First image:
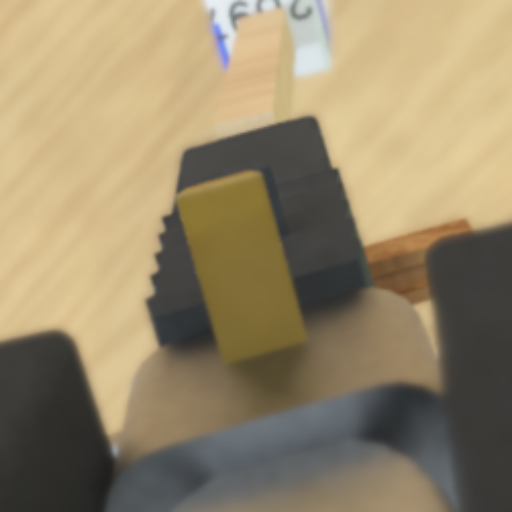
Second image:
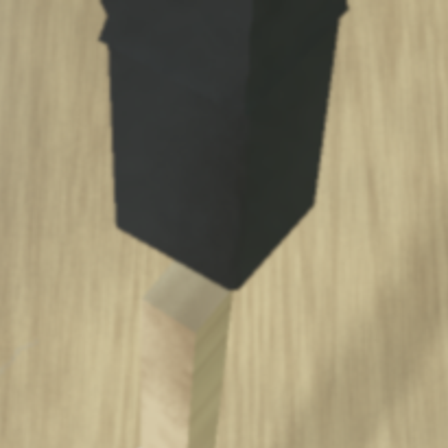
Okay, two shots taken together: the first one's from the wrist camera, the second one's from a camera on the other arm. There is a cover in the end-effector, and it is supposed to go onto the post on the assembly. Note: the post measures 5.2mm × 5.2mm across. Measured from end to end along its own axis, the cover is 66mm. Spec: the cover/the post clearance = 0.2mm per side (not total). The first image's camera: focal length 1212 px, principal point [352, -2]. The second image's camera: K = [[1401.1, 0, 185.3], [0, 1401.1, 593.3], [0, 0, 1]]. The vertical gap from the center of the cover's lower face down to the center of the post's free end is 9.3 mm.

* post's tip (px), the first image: [250, 146]
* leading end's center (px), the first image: [266, 196]
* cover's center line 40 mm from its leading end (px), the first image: [288, 454]
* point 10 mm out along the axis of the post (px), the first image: [243, 192]
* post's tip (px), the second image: [187, 292]
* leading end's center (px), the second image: [215, 215]
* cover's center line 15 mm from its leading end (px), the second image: [223, 47]
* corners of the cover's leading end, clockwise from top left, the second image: [197, 138], [319, 202], [235, 297], [110, 227]
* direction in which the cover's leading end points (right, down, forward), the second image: [-0.01, 0.47, 0.88]
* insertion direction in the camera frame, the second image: [-0.03, 0.35, 0.93]
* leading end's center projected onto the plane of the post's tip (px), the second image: [209, 287]
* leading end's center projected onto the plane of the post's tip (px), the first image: [270, 153]
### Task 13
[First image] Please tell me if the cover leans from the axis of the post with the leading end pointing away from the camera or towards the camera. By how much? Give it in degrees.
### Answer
away, 7 deg
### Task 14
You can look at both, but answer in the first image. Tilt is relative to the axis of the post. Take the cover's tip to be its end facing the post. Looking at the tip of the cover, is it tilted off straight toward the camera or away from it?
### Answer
Away
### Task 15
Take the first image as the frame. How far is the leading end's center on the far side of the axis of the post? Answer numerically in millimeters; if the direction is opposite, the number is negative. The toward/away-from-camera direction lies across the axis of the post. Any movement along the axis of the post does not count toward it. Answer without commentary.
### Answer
+0.4
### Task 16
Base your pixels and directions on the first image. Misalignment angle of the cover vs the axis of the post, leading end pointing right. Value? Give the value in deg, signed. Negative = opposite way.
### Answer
-3
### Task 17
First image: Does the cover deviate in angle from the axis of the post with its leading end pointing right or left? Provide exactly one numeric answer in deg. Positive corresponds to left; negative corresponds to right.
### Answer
+3
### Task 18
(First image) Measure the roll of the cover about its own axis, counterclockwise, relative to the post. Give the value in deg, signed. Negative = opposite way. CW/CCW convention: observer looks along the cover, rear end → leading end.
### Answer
0
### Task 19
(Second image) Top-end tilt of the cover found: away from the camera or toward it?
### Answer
The top end is tilted 7° away from the camera.
